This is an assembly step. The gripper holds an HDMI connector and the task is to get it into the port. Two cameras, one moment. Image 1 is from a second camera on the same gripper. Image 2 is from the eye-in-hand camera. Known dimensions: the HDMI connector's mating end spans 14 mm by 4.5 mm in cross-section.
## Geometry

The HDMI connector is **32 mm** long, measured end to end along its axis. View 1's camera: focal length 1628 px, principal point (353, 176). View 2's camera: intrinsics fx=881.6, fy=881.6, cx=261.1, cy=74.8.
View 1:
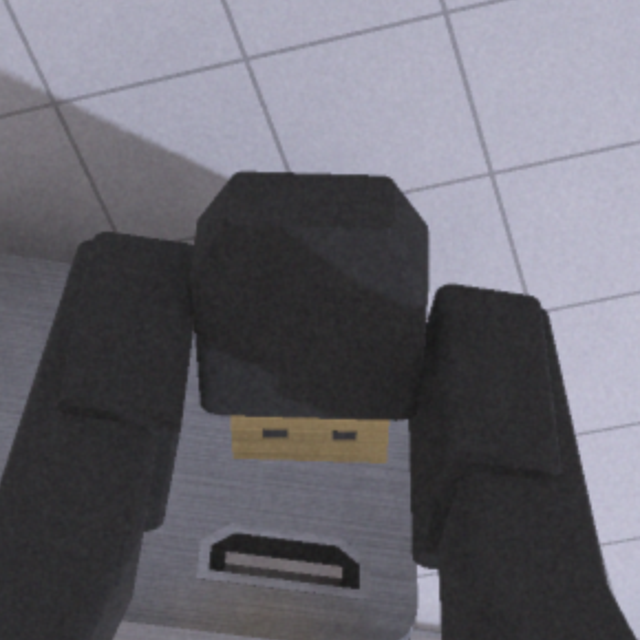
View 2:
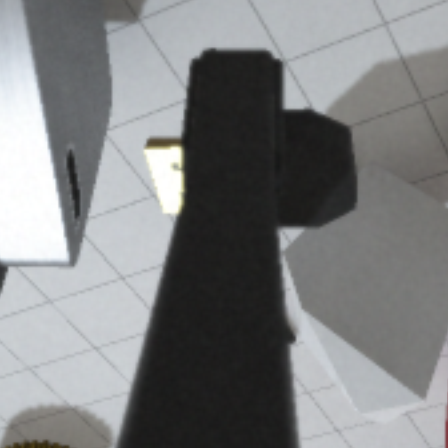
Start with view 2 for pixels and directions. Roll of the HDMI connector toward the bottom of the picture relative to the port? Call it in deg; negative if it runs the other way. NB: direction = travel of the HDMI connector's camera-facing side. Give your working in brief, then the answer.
Across its tip, its midline runs from (146, 139) to (166, 202)
Matched to the port, that would run from (146, 139) to (166, 202)
So it's rolled about 0°
=> 0
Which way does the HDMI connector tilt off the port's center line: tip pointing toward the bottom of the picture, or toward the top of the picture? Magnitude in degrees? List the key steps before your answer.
Tip at (156, 172)
30 mm back along its center line: (340, 168)
If it were straight, that would be at (341, 174)
The difference has a component of 5.5 px toward the top of the picture
At about 6.33 px/mm, that's 5.5 / 6.33 = 0.9 mm
Its back end leans asin(0.9 / 30) = 2° that way, so its tip points toward the bottom of the picture
=> 2° down
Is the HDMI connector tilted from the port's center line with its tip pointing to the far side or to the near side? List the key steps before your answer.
If it were straight, the HDMI connector would be seen about 83° from end-on
It's seen about 71° from end-on
Its back end leans 83 - 71 = 12° to the near side, so its tip points to the far side
=> far side
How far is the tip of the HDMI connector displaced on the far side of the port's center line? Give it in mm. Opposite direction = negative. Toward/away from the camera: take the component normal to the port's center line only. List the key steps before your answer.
View 2: tip at (156, 172), port at (73, 184)
View 1: tip at (310, 442), port at (285, 559)
Let g be the gap along the axis, d the offset away from view 2's camera, and s the offset downward in view 2
s ≈ -2.2 mm
In view 2 it looks 13.1 mm out along the axis: 0.98 g + 0.2 d = 13.1
In view 1 it looks -0.4 mm across the axis (right is positive): 0.57 d + 0.82 s = -0.4
Solving: g = 12.9 mm, d = 2.5 mm
=> +2.5
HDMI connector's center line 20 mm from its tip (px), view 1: (311, 299)
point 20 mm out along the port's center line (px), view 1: (322, 413)
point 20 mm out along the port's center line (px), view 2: (199, 186)
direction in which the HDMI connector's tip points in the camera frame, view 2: [-0.98, 0.04, 0.20]
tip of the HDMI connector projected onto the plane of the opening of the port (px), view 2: (77, 170)
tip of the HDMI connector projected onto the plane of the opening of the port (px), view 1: (287, 533)
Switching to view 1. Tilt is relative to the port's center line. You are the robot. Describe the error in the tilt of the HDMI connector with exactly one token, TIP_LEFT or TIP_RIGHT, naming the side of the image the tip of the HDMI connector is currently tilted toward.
TIP_RIGHT
